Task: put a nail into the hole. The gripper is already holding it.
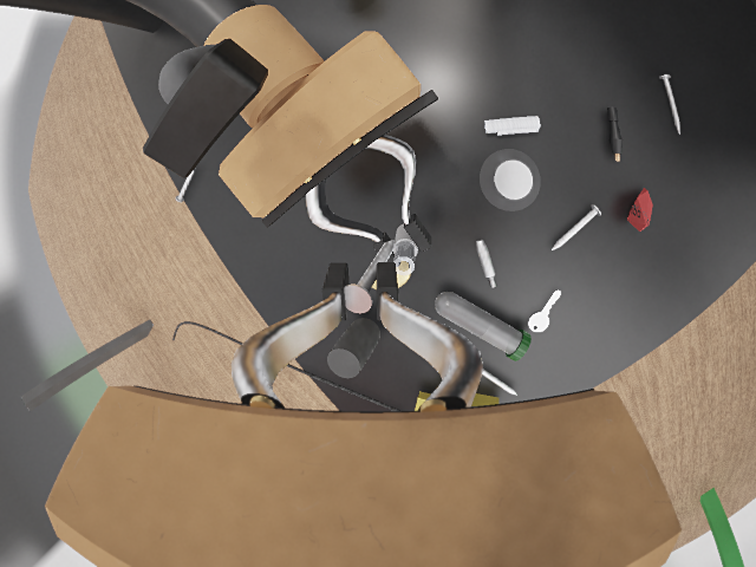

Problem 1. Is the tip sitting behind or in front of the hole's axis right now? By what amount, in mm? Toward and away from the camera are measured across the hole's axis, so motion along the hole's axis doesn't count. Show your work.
Tip at (392, 240), hole at (403, 266)
Gap along the axis ≈ 3.9 mm
Pushed straight in, it lands at (393, 237)
Its miss has a component of 27.2 px toward the viewer
Scale that way ≈ 1.72 px/mm
Offset = 27.2 / 1.72 = 15.8 mm
=> in front, 15.8 mm
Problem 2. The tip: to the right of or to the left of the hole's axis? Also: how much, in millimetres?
left, 7.5 mm
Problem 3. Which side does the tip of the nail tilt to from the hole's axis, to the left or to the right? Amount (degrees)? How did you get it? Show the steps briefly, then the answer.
Tip at (392, 240)
50 mm back along its center line: (358, 296)
If it were straight, that would be at (381, 298)
The difference has a component of 23.4 px to the left
At about 2.79 px/mm, that's 23.4 / 2.79 = 8.4 mm
Its tail end leans asin(8.4 / 50) = 10° that way, so its tip points to the right
=> right, 10°
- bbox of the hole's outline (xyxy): [397, 261, 409, 271]
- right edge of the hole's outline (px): (409, 267)
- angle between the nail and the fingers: 17°
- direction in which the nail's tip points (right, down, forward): [0.29, -0.52, 0.80]
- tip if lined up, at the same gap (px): (403, 269)
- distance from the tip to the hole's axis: 17.5 mm
